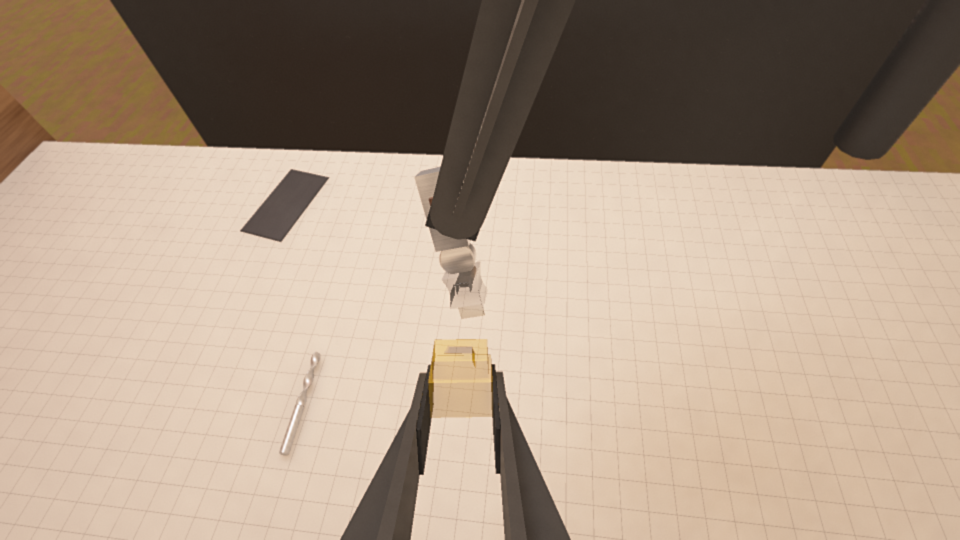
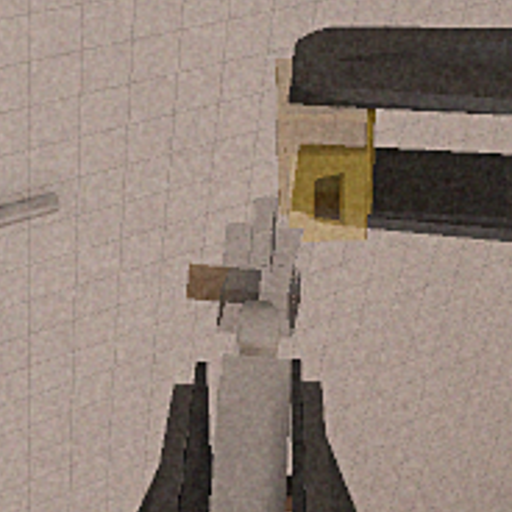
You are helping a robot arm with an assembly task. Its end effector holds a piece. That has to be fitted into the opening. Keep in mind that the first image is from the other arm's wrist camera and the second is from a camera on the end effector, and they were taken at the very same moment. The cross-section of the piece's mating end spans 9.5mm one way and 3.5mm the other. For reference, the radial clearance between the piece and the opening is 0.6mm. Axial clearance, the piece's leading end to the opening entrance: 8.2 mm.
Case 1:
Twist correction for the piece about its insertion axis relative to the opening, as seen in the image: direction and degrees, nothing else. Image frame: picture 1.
counterclockwise 7°
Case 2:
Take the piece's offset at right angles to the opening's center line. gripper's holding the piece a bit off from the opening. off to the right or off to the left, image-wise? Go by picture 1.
to the right
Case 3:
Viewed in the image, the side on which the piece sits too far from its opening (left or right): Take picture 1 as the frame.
Right
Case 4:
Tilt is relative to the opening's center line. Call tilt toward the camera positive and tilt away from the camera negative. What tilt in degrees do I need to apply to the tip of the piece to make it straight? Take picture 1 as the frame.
-4°
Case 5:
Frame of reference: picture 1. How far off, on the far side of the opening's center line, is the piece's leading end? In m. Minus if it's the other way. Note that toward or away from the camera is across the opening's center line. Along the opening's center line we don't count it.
0.0106
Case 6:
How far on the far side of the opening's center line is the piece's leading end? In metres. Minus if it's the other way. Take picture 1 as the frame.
0.0106
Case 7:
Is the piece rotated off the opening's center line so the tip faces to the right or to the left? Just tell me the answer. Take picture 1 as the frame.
right
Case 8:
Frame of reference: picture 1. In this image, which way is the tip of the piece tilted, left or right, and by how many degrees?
Right, 13 degrees
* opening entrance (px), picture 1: [460, 349]
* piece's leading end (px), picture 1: [473, 315]
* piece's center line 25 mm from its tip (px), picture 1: [457, 256]
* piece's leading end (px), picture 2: [264, 211]
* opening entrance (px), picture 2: [327, 199]
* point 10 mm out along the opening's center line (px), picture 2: [329, 240]
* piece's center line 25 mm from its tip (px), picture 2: [255, 346]
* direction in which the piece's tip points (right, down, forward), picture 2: [0.03, -0.79, 0.61]
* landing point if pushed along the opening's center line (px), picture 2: [264, 178]
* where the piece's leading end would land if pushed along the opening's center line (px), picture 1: [473, 333]
